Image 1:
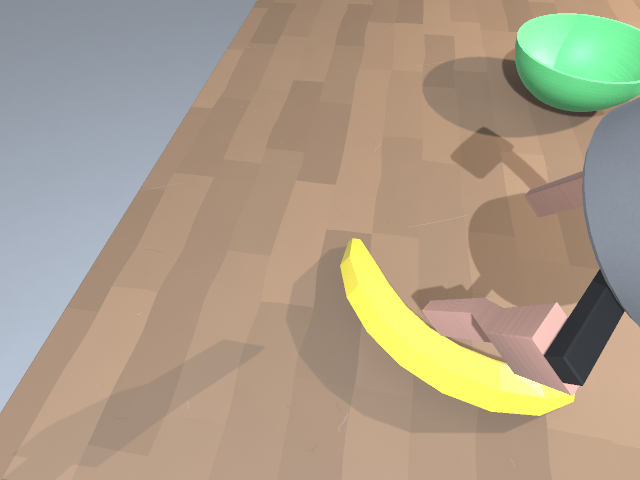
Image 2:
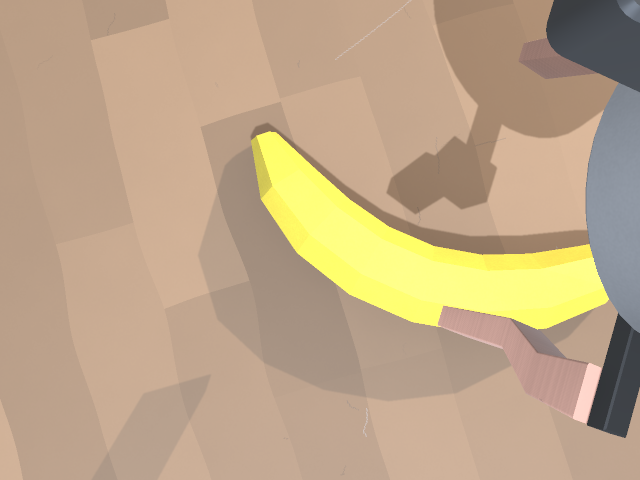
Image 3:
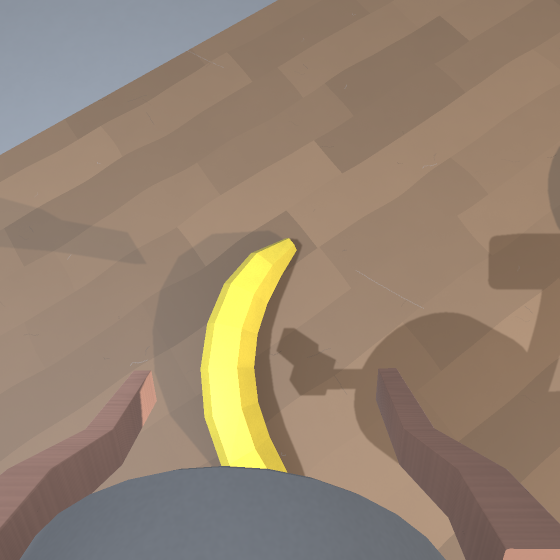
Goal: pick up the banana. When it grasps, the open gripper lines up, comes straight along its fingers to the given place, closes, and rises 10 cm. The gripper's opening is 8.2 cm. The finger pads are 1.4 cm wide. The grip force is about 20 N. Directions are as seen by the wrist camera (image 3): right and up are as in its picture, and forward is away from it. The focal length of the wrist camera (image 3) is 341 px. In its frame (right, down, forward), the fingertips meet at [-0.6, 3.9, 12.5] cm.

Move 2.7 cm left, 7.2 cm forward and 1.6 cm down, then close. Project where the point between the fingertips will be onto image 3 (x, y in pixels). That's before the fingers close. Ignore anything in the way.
[222, 375]

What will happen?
It's held firmly, and lifts cleanly.
